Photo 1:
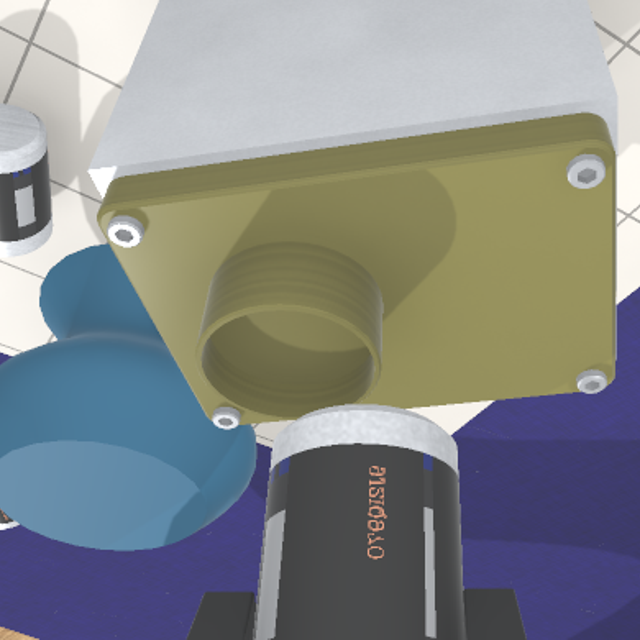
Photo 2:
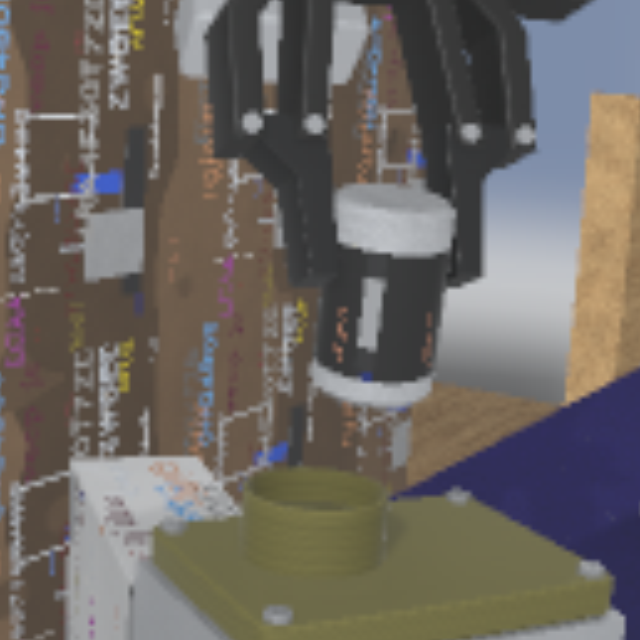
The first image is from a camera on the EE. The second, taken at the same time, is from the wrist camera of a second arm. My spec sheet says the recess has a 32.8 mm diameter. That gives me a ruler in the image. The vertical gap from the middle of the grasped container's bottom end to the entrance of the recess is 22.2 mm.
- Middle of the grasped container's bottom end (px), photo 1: [365, 440]
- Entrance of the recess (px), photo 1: [288, 367]
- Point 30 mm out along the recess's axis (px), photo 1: [271, 513]
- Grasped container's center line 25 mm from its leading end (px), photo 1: [360, 601]
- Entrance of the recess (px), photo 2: [316, 488]
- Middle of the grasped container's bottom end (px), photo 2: [370, 387]
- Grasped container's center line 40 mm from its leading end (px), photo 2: [389, 230]
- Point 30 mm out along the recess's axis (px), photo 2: [323, 366]
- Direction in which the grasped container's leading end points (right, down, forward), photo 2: [-0.09, 0.91, 0.40]
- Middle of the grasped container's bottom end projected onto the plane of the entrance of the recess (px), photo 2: [364, 474]
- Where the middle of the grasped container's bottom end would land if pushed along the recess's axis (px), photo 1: [369, 334]
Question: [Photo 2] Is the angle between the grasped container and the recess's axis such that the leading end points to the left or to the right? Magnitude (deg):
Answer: Left, 3 degrees
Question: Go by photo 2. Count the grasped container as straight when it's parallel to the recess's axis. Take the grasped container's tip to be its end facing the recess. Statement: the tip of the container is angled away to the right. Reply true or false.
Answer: false
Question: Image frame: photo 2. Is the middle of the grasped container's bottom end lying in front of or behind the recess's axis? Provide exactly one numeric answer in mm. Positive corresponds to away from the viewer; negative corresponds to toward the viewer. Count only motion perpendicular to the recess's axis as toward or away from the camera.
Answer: 14.3
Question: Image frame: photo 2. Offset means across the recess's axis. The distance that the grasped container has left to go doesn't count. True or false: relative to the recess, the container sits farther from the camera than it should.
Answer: True
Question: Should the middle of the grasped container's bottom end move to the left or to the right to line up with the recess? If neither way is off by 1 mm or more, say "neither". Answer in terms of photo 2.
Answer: Left
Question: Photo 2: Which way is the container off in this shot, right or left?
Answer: It's off to the right.
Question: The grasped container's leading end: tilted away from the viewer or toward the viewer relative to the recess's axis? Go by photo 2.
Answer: Away
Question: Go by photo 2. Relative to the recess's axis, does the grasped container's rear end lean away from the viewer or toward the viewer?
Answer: Toward
